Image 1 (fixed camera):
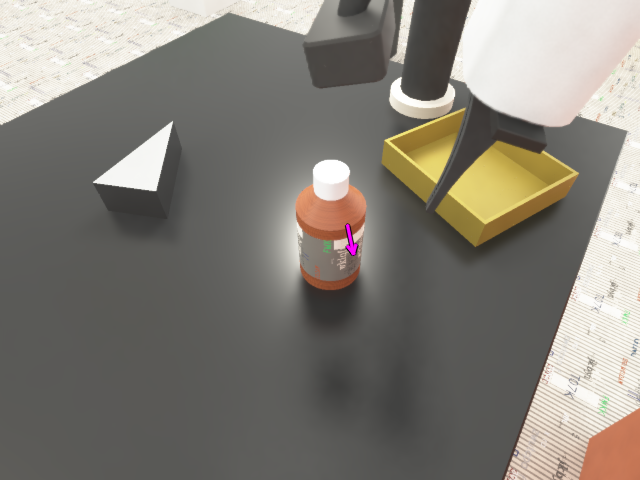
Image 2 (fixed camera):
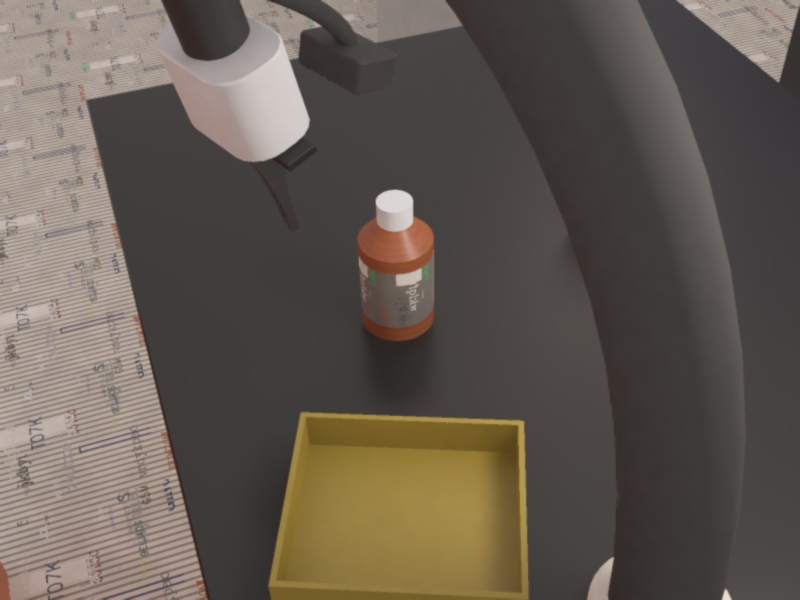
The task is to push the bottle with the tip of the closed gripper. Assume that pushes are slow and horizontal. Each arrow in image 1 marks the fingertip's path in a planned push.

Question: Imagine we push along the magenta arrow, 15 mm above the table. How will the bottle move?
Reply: It slides along, and stays upright.
